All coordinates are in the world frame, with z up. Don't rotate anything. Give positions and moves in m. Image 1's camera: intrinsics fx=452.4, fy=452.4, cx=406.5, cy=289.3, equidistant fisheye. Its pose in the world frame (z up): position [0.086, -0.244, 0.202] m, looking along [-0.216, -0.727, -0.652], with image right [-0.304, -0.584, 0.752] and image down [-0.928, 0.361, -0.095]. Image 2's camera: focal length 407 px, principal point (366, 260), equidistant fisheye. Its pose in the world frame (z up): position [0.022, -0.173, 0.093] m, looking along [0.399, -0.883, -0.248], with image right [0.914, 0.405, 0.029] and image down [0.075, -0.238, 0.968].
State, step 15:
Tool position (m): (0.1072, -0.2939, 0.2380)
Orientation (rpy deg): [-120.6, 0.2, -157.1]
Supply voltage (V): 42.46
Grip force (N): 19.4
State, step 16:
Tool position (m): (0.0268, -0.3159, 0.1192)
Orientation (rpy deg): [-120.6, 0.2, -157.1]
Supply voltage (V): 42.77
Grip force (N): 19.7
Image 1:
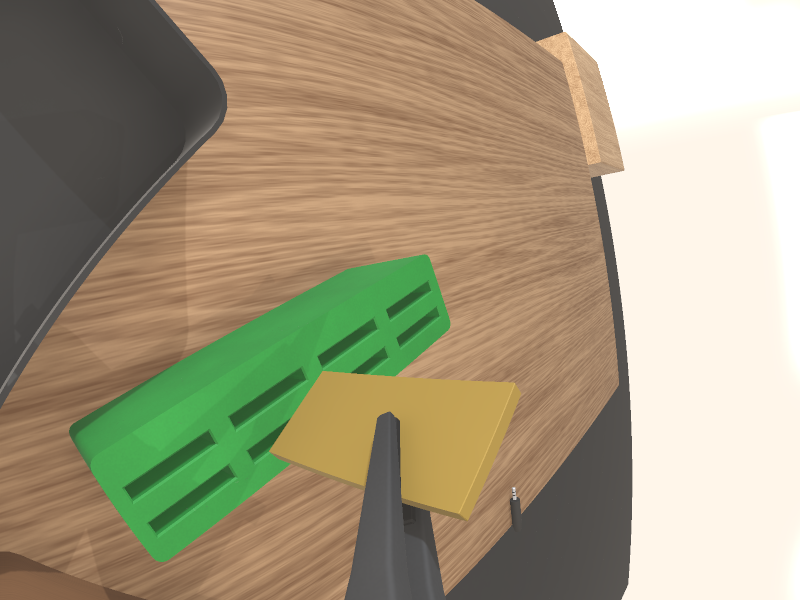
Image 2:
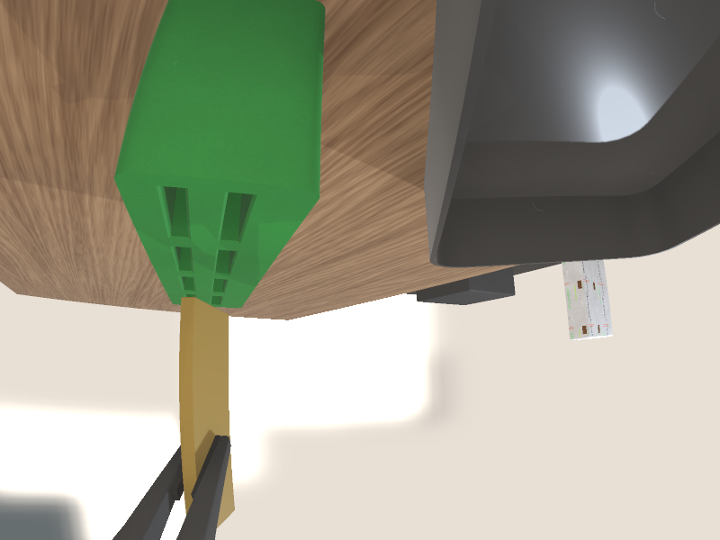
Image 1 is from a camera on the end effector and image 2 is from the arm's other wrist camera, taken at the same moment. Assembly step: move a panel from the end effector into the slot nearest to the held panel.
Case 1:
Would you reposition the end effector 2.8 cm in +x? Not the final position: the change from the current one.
(0.0280, 0.0000, 0.0000)

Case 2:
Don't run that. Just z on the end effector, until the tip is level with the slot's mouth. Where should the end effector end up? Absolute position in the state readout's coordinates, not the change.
(0.0268, -0.3159, 0.1040)

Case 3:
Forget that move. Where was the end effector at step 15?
(0.1072, -0.2939, 0.2380)
